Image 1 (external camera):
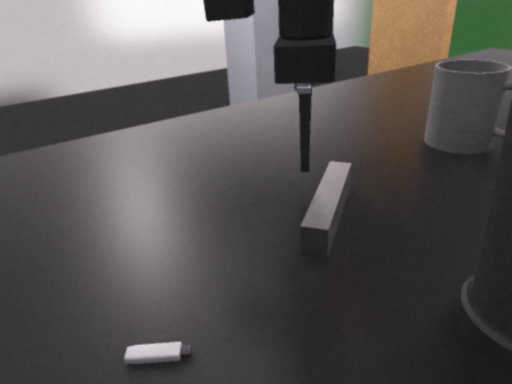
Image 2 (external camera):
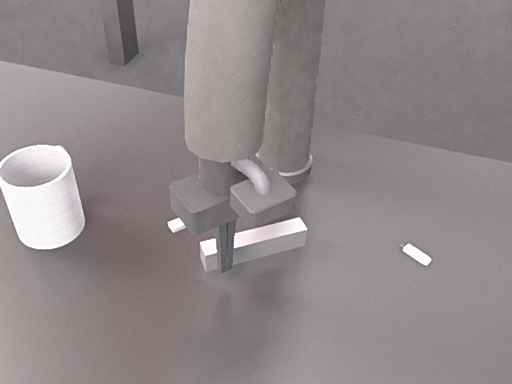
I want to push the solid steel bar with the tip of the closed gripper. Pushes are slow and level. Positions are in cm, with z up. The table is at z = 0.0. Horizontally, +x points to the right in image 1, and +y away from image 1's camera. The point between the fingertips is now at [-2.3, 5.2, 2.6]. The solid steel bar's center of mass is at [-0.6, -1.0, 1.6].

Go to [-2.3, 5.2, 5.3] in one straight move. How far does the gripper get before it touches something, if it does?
All the way
